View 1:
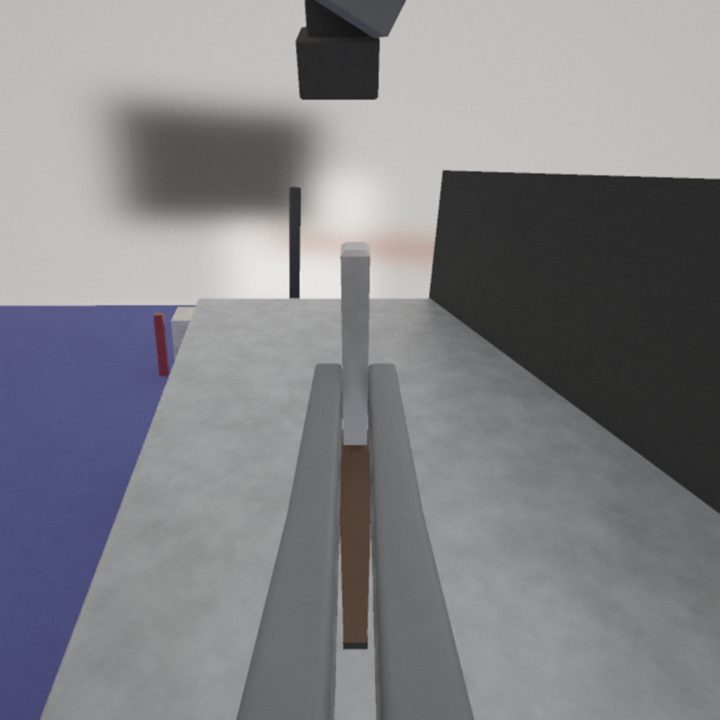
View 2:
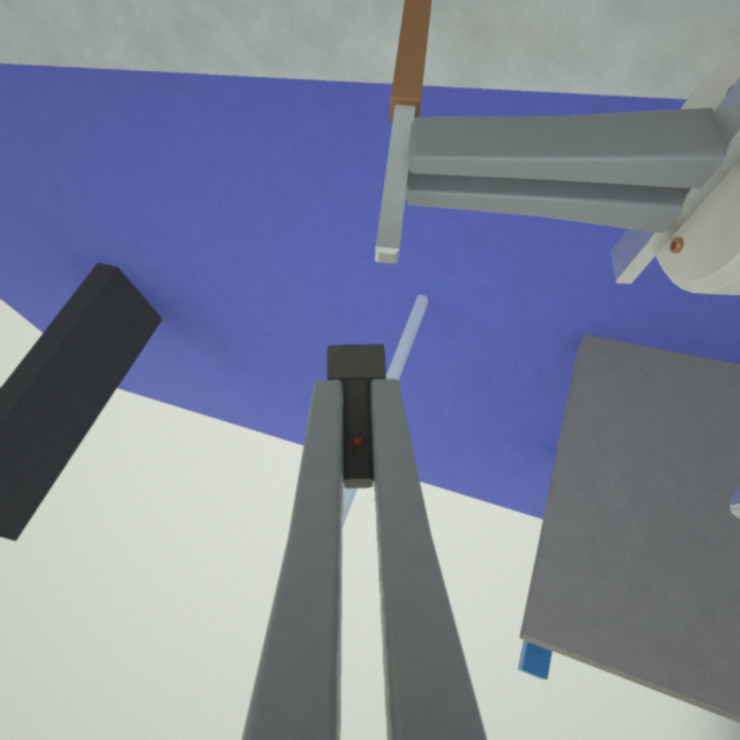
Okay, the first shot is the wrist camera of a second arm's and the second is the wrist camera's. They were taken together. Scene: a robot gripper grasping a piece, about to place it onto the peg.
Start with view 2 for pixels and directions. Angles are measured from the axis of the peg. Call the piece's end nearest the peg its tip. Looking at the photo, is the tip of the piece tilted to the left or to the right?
To the left.

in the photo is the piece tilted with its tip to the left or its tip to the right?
left

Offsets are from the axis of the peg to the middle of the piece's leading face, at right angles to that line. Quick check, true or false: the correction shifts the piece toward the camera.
True

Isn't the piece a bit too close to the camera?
No

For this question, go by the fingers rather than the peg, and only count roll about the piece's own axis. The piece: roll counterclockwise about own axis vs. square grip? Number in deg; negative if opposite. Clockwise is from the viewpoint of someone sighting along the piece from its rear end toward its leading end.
0.0
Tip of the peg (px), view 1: (355, 245)
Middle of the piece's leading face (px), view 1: (339, 89)
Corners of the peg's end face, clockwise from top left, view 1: (345, 242), (365, 242), (365, 249), (345, 249)
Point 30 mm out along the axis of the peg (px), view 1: (355, 76)
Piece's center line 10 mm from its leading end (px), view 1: (338, 22)
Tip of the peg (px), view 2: (386, 258)
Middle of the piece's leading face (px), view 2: (356, 356)
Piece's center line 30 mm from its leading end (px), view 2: (358, 480)
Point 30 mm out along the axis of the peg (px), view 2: (373, 362)
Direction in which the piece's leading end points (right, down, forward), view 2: [-0.03, -0.91, 0.40]
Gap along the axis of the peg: 28 mm
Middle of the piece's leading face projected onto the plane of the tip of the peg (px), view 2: (369, 262)
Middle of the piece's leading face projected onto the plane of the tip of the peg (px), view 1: (342, 237)

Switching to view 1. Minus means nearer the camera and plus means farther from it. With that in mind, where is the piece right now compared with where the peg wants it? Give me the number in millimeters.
+5 mm
